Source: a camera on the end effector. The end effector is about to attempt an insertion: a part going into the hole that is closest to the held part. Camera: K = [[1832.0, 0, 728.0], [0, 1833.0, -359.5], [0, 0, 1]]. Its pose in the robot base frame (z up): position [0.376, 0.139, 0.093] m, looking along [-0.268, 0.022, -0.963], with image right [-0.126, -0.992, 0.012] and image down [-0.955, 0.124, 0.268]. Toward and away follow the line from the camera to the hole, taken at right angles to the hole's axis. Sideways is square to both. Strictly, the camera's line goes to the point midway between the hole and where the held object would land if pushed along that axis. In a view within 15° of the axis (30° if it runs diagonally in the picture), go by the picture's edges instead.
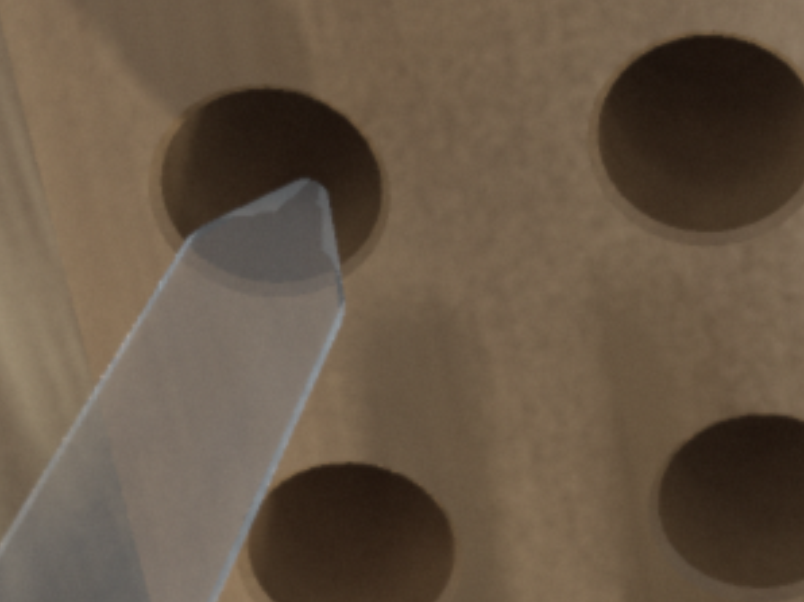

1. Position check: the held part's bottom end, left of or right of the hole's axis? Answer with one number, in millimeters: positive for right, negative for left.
2.3
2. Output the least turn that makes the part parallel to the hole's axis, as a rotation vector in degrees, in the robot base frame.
[6, 2, 0]
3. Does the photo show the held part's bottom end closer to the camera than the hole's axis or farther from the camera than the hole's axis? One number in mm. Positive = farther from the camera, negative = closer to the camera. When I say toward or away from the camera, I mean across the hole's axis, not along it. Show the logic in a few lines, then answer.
Tip at (308, 196), hole at (269, 192)
Gap along the axis ≈ 2.5 mm
Pushed straight in, it lands at (316, 174)
Its miss has a component of 33.0 px closer to the camera
Scale that way ≈ 14.12 px/mm
Offset = 33.0 / 14.12 = 2.3 mm
Answer: -2.3
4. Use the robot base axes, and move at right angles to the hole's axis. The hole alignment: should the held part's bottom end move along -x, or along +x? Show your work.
Move right ≈ -2.3 mm, along [-0.49, -0.87, 0.00]
Move farther from the camera ≈ 2.3 mm, along [-0.87, 0.49, 0.00]
x: -2.3 × -0.49 + 2.3 × -0.87 = -0.9 mm
Answer: -x
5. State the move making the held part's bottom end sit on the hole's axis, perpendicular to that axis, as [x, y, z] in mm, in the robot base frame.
[-0.9, 3.1, 0.0]
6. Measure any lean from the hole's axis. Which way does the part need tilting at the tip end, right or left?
Left
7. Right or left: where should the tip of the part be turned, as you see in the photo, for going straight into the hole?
left
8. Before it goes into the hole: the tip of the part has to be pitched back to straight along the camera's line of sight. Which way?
Away from the lens
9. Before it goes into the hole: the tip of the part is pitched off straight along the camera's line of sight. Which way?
Toward the lens
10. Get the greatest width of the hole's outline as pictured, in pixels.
224 px
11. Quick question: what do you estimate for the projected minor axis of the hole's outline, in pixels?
193 px
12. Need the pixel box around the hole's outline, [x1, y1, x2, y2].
[158, 93, 380, 288]
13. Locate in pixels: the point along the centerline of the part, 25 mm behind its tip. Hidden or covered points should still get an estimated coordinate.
(146, 505)
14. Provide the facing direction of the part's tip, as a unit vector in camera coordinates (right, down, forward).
[0.09, -0.31, 0.95]
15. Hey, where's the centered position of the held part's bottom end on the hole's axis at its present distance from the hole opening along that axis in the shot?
(260, 215)
